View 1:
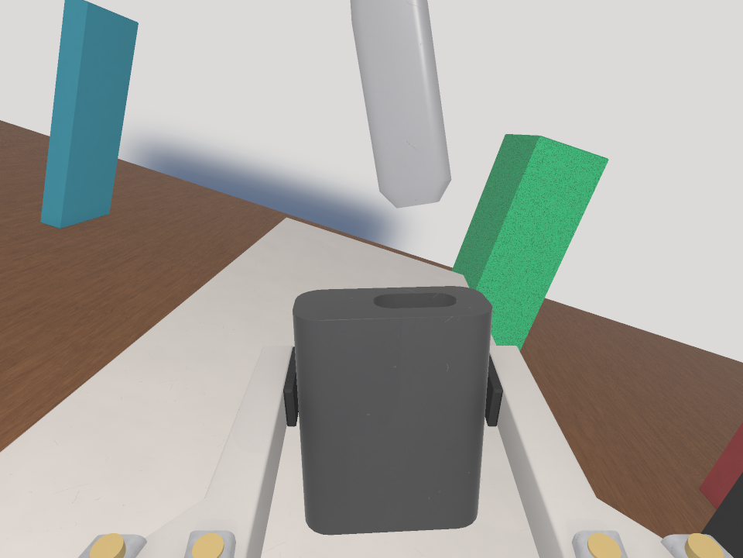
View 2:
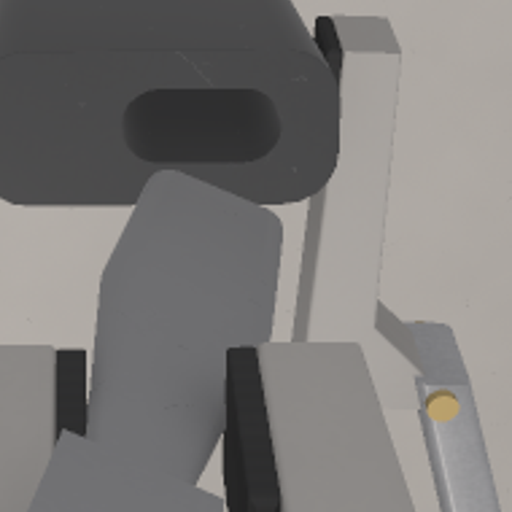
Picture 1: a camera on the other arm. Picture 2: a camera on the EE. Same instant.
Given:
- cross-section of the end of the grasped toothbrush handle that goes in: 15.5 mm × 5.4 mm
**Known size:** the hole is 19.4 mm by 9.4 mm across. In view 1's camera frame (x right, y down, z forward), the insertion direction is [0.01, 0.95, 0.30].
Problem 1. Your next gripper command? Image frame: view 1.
Tilt the grasped toothbrush handle's rear end 9.7° right and 4.7° closer to the camera, pivoting on its leading end. Roll it 21.5° counterclockwise, as seen from its rear end. Shift the grasped toothbrush handle 1.9 mm farther from the camera. Then push it straight in.
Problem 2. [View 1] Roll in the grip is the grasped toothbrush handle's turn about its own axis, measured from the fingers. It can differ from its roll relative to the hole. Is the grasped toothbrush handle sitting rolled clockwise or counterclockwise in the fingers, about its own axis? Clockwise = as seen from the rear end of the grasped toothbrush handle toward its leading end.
Clockwise
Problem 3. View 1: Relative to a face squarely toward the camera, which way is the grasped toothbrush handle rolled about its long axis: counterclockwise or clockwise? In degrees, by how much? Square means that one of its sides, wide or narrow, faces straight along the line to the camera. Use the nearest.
Clockwise, 13.7°
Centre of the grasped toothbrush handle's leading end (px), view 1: [417, 204]
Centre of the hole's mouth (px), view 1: [414, 300]
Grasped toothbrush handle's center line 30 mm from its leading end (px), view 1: [395, 54]
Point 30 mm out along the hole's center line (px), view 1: [417, 166]
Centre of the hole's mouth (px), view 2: [201, 125]
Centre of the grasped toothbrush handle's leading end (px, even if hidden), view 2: [216, 203]
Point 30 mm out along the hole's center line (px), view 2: [224, 212]
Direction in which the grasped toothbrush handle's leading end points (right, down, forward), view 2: [0.14, -0.15, 0.98]
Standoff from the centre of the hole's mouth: 22.3 mm
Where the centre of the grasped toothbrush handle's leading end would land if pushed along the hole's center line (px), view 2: [200, 141]
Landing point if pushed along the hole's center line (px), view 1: [415, 303]
